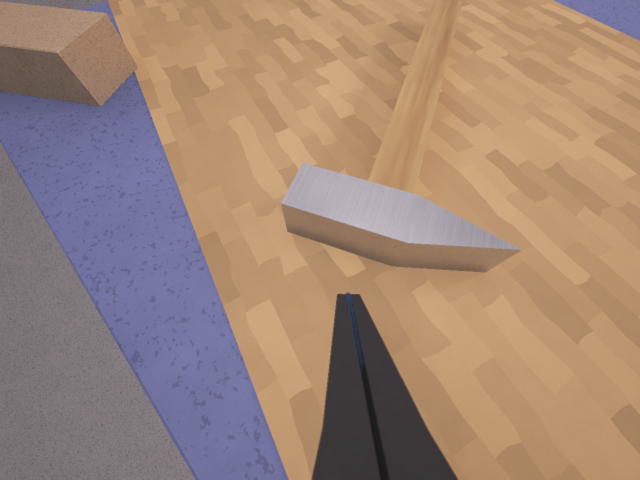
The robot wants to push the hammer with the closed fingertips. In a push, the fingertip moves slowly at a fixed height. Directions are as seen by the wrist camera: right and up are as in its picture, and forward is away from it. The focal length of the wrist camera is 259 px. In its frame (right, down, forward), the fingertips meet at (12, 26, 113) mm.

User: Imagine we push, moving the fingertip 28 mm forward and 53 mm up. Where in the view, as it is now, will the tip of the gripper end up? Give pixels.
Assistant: (341, 189)

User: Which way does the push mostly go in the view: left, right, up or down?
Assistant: up

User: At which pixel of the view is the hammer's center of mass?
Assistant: (380, 197)

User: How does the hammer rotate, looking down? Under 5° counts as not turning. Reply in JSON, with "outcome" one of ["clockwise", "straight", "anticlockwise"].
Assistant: {"outcome": "clockwise"}
